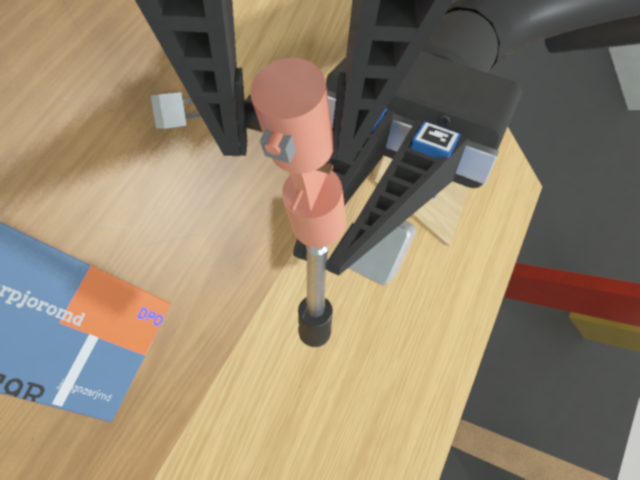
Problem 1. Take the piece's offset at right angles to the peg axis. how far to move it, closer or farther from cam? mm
farther, 2 mm

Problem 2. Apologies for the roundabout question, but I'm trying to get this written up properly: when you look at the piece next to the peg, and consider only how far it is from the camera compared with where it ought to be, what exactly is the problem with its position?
It's too close to the camera

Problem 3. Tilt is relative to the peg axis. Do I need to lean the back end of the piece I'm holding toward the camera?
No.

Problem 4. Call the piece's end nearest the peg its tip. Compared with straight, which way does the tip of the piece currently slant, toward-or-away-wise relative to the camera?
Away from the camera

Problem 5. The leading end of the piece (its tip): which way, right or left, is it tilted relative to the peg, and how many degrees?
Right, 6°

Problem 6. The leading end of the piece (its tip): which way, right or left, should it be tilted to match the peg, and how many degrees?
Left, 6°

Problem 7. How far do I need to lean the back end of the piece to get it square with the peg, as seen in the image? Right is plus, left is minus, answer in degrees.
6°
